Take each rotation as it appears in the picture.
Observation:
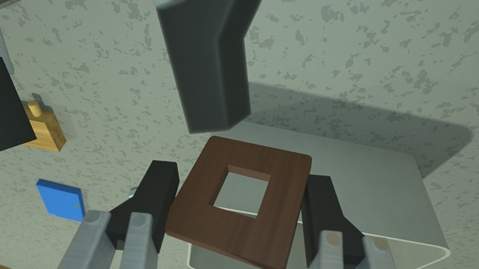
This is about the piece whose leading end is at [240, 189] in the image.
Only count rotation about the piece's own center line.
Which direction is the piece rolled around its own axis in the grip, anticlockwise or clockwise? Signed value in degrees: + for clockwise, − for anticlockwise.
16.3

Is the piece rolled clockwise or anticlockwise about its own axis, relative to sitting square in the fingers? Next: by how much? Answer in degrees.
16.3° clockwise

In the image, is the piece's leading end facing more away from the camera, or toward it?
toward
